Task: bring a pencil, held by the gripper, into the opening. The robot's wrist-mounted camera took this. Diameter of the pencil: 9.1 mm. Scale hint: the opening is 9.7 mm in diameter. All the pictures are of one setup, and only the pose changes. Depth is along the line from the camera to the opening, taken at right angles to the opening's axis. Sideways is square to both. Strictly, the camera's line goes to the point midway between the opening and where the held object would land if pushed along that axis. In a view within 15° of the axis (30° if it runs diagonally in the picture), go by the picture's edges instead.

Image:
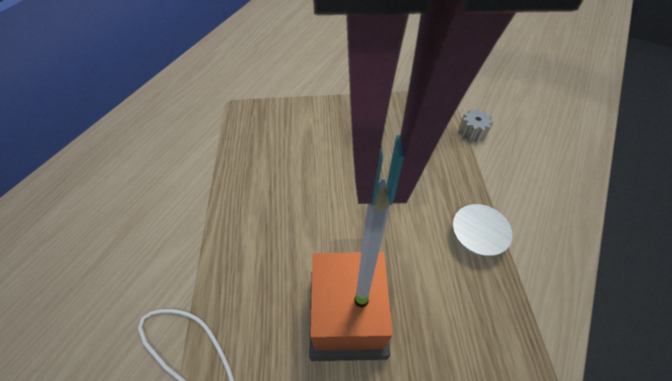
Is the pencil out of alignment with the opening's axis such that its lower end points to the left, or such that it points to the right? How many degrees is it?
0°

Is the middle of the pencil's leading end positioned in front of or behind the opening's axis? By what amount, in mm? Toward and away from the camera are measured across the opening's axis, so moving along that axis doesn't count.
0 mm

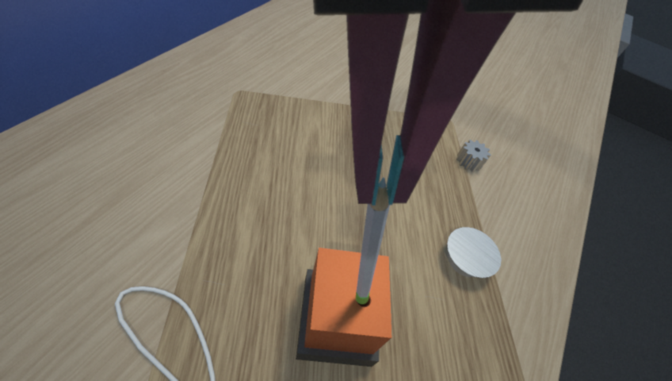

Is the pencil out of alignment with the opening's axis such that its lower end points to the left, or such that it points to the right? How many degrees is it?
Right, 9°

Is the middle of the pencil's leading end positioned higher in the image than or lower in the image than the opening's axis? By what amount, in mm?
Lower, 1 mm

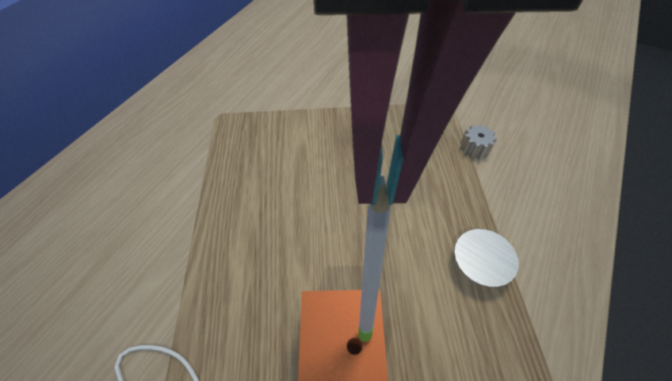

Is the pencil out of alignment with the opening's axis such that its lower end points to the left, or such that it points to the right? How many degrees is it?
0°

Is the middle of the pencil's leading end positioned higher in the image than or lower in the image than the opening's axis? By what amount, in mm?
Higher, 6 mm

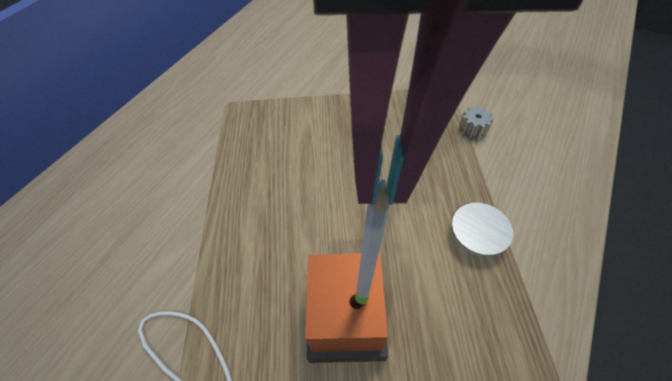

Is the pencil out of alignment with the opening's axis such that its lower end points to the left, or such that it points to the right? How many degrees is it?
Left, 1°

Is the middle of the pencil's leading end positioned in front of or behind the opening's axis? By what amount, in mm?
Behind, 2 mm

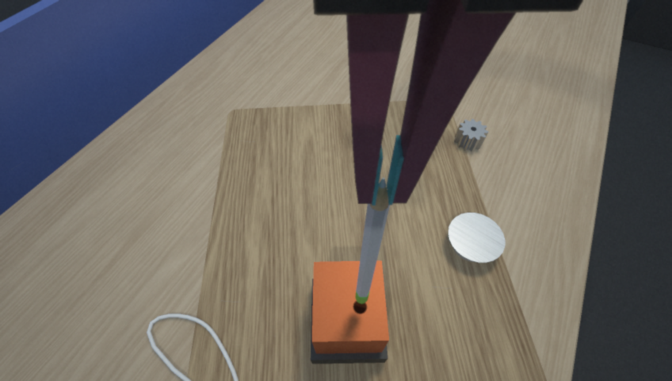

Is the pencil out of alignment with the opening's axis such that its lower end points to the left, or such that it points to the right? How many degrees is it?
0°

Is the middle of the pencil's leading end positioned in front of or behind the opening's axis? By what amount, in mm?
0 mm

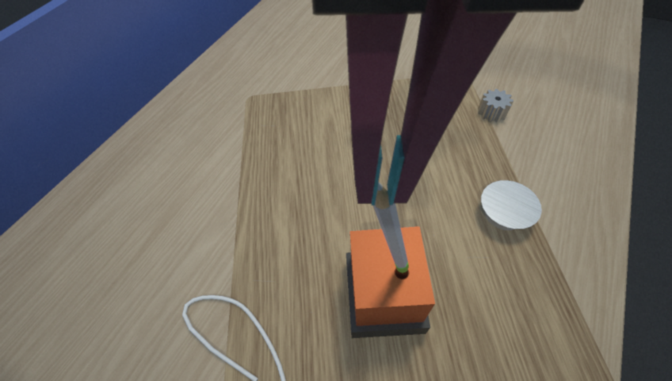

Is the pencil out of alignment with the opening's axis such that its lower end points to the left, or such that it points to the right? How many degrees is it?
Right, 6°

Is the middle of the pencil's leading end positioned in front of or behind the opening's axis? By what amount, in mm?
Behind, 2 mm
